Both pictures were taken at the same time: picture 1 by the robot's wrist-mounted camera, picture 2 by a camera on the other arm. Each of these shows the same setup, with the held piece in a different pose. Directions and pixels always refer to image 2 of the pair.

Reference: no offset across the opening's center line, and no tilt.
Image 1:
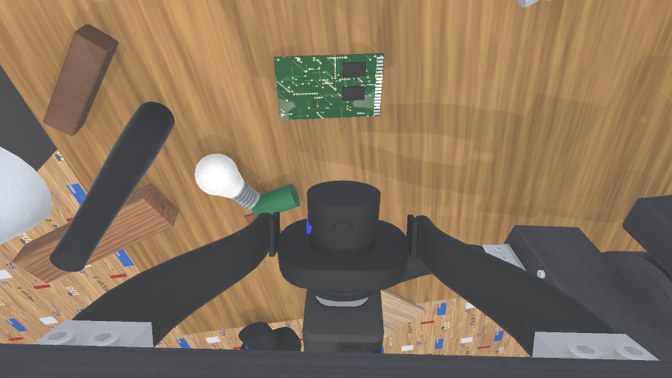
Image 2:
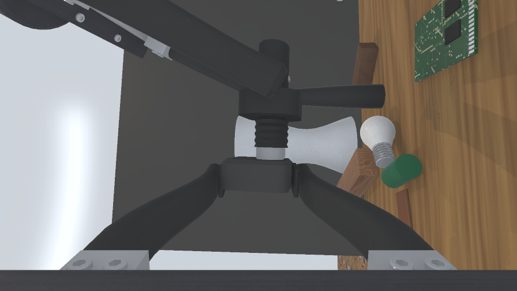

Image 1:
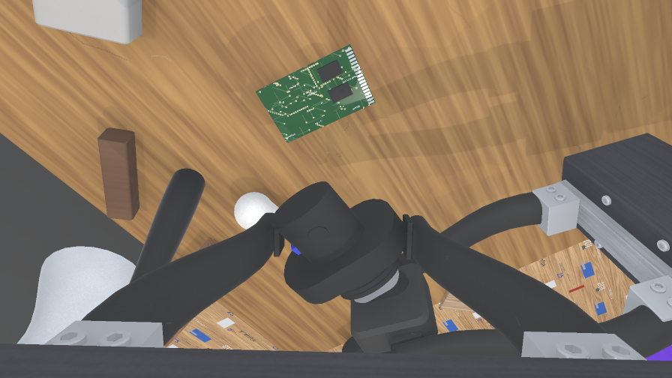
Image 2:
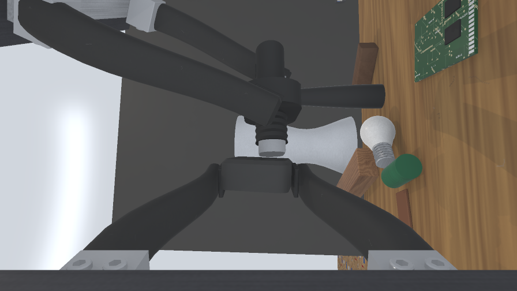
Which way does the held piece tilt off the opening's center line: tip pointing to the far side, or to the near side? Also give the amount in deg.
Near side, 9.4 deg

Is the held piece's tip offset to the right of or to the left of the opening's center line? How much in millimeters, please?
0 mm

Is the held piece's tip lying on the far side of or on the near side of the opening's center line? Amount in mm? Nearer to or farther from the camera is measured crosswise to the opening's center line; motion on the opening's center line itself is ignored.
Far side, 3 mm

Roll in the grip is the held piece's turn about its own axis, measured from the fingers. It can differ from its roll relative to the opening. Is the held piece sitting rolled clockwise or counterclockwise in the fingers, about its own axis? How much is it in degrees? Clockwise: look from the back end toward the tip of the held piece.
Counterclockwise, 12.3 deg

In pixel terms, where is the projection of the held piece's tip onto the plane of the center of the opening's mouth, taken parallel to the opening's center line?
(271, 158)

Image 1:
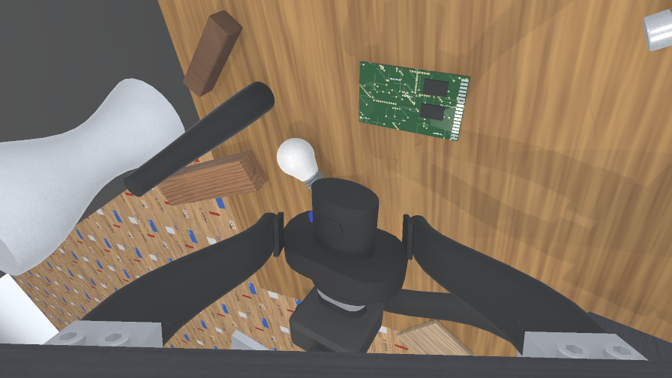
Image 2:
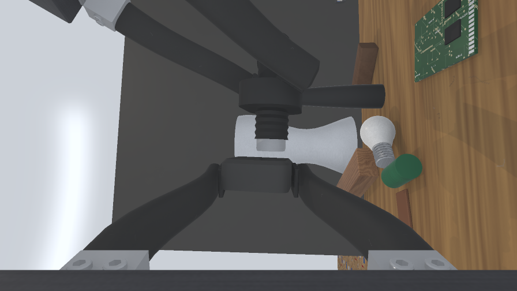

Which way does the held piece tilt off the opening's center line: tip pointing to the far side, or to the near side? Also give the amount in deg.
0.0 deg

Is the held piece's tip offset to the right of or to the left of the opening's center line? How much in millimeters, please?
0 mm

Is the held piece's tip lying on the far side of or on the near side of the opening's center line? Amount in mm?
0 mm

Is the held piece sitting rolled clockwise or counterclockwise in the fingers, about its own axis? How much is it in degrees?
Clockwise, 28.9 deg

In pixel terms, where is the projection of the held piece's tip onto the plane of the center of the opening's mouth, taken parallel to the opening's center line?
(271, 158)

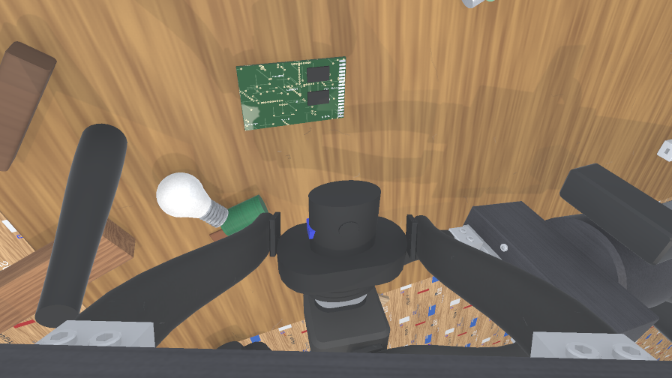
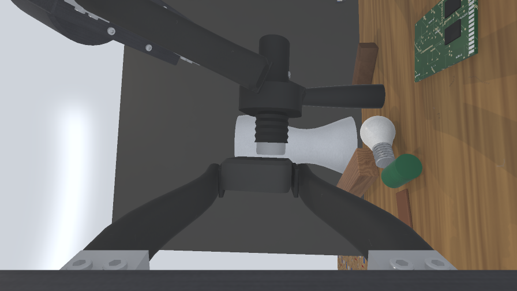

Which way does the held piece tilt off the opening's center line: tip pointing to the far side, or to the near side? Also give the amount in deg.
Near side, 0.3 deg

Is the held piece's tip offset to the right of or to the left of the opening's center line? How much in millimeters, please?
0 mm

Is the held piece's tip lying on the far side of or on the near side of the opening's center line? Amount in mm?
0 mm

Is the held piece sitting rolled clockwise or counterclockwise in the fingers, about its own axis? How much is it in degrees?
Counterclockwise, 13.7 deg

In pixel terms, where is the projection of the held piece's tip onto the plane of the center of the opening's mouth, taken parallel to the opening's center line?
(271, 158)
